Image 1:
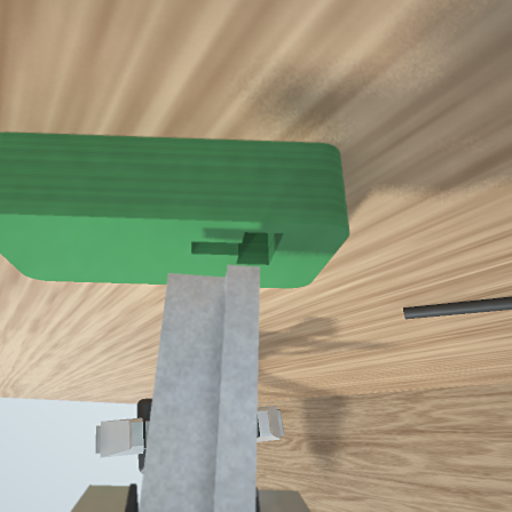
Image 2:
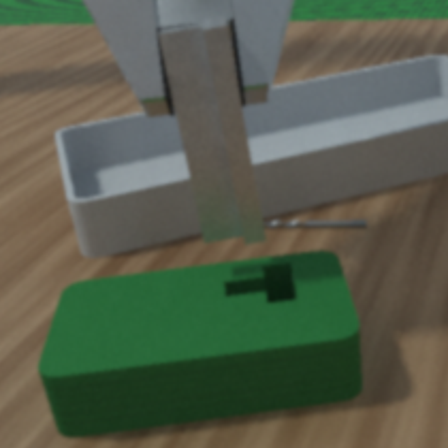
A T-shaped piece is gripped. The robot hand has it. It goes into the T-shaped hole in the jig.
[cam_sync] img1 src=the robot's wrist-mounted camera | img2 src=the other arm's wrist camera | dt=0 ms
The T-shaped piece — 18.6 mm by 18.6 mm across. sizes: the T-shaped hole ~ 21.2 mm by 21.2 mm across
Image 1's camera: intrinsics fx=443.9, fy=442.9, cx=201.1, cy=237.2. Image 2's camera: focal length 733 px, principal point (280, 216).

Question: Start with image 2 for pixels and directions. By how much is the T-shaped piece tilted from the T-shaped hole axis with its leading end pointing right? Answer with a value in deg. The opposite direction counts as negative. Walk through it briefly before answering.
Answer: Leading end at (234, 234)
50 mm back along its center line: (202, 74)
If it were straight, that would be at (211, 76)
The difference has a component of 9.7 px left
At about 3.6 px/mm, that's 9.7 / 3.6 = 2.7 mm
Its rear end leans asin(2.7 / 50) = 3° that way, so its leading end points right
Answer: 3
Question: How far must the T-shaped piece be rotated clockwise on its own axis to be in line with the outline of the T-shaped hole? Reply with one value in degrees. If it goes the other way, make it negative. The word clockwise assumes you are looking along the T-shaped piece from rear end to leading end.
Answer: 1
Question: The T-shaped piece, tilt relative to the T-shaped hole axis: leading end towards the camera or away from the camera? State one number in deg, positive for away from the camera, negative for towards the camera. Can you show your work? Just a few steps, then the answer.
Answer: If it were straight, the T-shaped piece would be seen about 62° from end-on
It's seen about 66° from end-on
Its rear end leans 66 - 62 = 4° away from the camera, so its leading end points towards the camera
Answer: -4
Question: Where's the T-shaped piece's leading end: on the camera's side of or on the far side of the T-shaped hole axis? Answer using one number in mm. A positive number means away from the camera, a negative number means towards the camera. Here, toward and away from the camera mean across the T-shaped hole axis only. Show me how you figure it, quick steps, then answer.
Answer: Image 2: leading end at (234, 234), T-shaped hole at (259, 284)
Image 1: leading end at (211, 281), T-shaped hole at (233, 249)
Let g be the gap along the axis, d the offset away from image 2's camera, and s the offset to the right in image 2
s ≈ -5.6 mm
In image 2 it looks 16.3 mm out along the axis: 0.84 g + 0.54 d + 0.01 s = 16.3
In image 1 it looks 7.0 mm out along the axis: 0.93 g - 0.37 d + 0.03 s = 7.0
Solving: g = 12.2 mm, d = 11.3 mm
Answer: 11.3
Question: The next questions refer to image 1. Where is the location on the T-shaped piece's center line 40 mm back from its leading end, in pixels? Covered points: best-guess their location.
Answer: (196, 493)
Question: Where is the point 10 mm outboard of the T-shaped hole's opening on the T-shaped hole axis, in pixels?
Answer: (233, 287)
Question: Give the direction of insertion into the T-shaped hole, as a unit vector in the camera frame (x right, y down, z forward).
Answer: [0.03, -0.92, 0.40]
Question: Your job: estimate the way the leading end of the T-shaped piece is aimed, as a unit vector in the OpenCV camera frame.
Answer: [0.08, -0.88, 0.47]
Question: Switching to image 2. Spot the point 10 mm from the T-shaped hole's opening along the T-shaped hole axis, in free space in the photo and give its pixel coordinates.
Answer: (255, 256)
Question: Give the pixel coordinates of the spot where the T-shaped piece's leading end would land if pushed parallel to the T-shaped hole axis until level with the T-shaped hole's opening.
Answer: (239, 268)
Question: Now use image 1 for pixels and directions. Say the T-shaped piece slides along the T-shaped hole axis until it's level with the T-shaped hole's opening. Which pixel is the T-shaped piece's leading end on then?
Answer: (212, 230)
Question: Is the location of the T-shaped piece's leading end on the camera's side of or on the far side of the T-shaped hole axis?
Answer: Camera's side
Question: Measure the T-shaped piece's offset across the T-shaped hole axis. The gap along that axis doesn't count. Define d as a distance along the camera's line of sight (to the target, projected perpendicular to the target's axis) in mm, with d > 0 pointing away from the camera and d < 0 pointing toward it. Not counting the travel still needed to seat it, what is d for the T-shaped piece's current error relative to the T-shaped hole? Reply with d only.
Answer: -11.5
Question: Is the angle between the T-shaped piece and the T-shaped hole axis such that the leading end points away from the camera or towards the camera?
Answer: Away
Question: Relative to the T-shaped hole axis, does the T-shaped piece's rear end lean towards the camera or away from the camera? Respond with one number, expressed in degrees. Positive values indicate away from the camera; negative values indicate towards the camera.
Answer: -5
